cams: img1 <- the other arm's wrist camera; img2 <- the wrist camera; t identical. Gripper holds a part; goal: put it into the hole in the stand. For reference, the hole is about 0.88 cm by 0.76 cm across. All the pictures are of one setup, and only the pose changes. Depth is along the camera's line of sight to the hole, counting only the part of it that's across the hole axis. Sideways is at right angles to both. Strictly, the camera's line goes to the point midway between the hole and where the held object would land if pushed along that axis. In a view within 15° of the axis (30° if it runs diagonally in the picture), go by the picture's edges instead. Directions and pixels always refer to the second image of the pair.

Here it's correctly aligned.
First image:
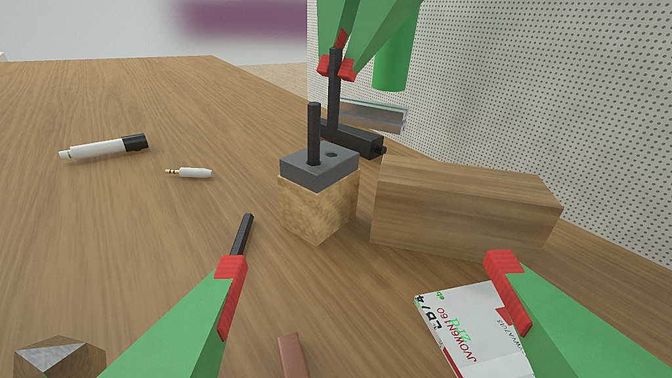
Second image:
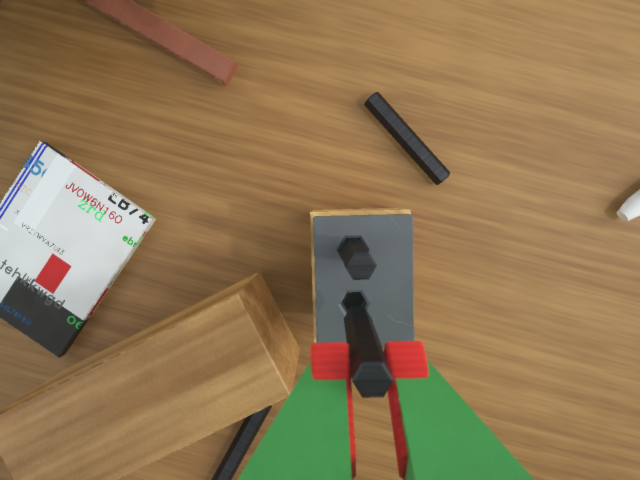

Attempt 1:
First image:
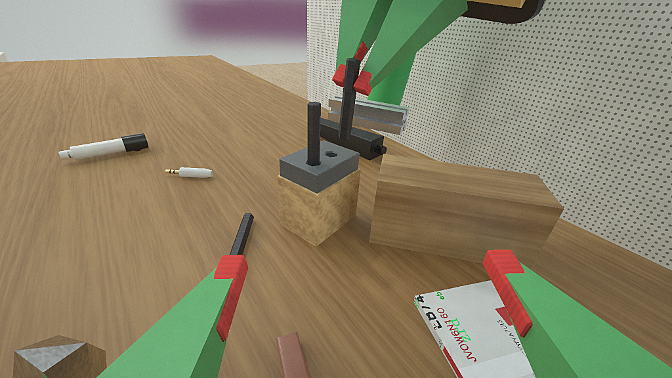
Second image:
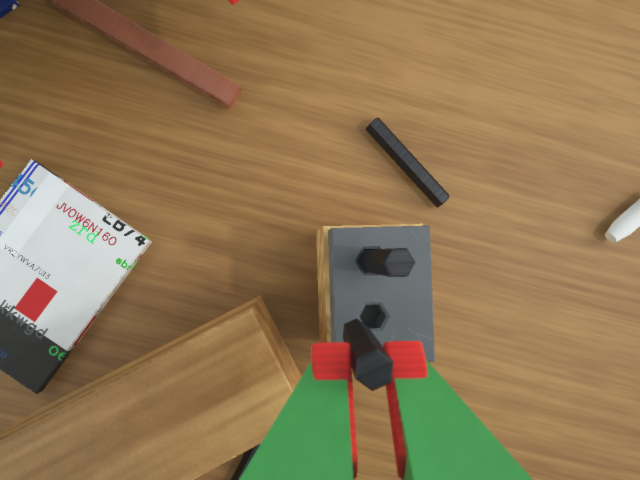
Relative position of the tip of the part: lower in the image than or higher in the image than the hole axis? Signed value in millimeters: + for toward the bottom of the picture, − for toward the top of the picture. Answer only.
2

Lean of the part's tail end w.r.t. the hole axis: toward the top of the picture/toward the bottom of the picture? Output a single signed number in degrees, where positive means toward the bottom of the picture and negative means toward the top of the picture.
-0.6

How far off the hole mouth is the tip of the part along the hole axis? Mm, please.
13 mm

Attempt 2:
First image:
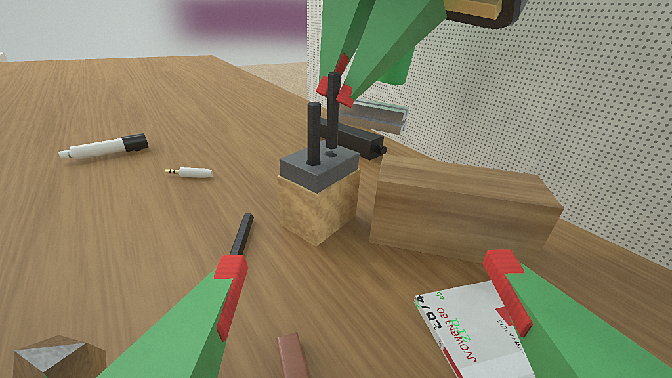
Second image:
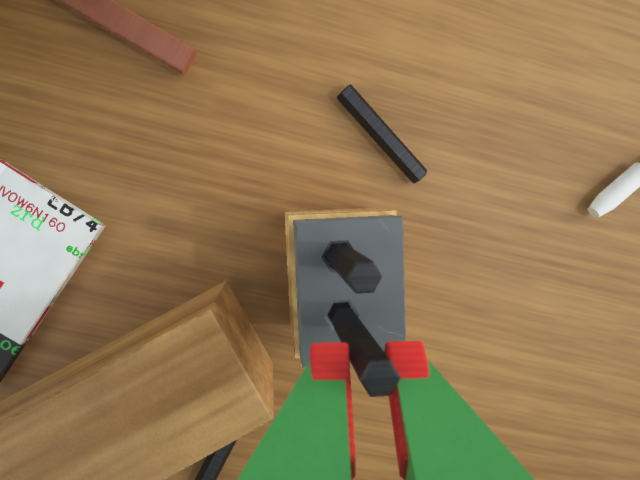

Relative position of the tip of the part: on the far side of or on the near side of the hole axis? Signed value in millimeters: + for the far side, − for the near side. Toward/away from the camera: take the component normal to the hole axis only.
0

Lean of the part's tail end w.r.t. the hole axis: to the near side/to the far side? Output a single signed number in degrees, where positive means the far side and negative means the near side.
-1.3

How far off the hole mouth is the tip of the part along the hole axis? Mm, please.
5 mm

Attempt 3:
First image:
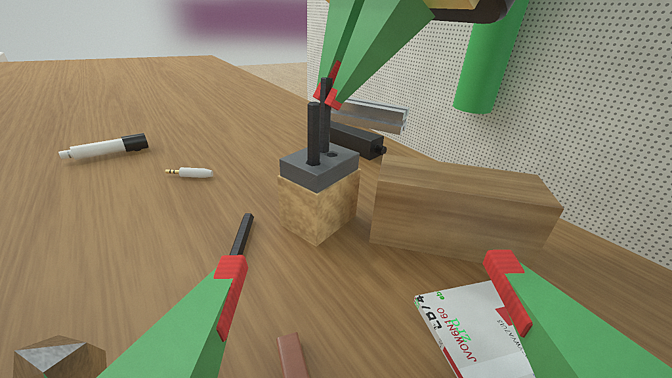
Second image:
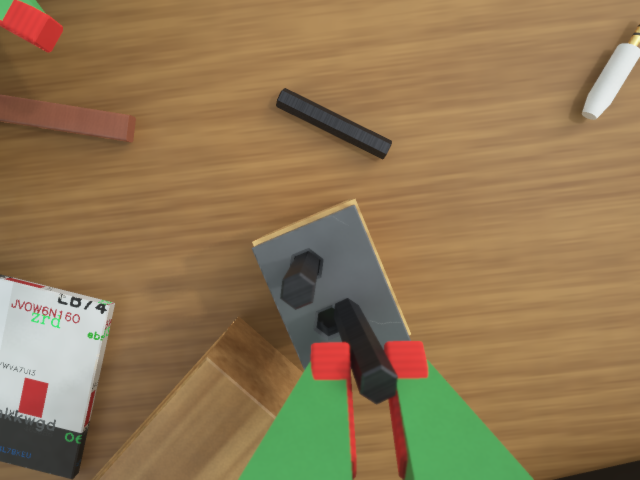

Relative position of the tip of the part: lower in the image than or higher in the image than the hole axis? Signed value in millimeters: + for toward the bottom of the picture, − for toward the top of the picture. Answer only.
-4

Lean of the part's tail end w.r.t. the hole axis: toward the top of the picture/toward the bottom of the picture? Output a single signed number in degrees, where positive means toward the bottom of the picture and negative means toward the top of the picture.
4.0

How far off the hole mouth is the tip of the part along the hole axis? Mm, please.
1 mm

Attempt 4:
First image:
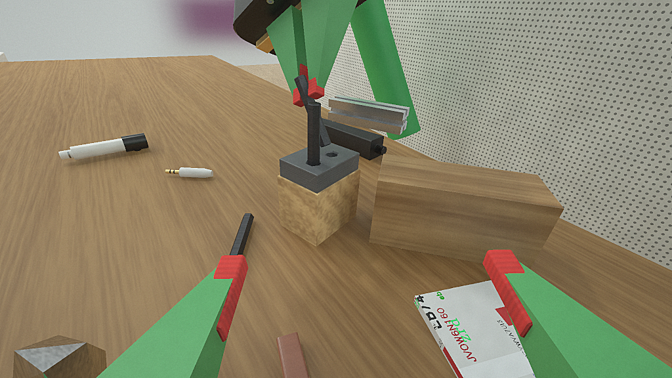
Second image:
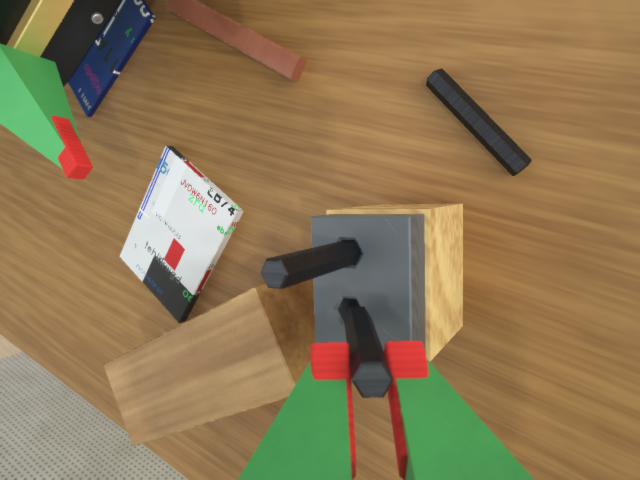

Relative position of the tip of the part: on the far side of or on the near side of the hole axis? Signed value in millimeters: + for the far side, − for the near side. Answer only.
-4

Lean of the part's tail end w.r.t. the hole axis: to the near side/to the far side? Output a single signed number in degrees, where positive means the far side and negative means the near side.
-26.5

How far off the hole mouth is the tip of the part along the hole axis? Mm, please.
4 mm

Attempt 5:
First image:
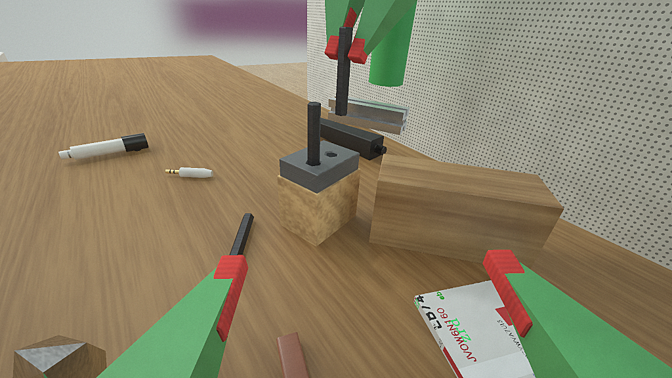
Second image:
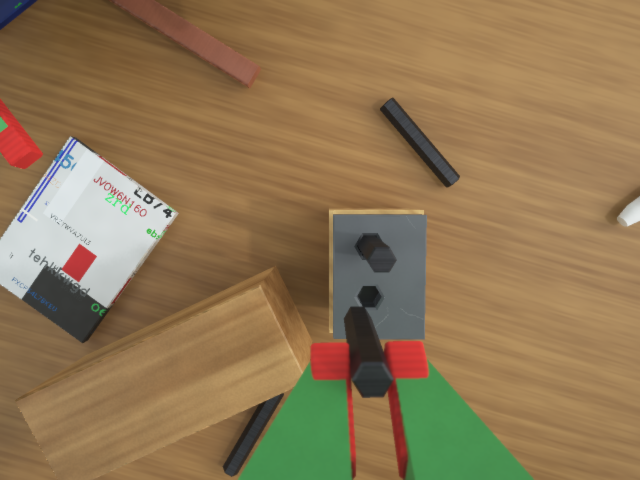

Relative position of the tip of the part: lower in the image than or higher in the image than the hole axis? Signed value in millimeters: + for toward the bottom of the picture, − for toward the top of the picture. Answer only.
0

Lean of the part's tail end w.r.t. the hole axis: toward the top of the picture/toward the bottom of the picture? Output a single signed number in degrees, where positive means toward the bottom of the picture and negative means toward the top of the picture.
0.0

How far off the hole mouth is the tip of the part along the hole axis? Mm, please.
28 mm
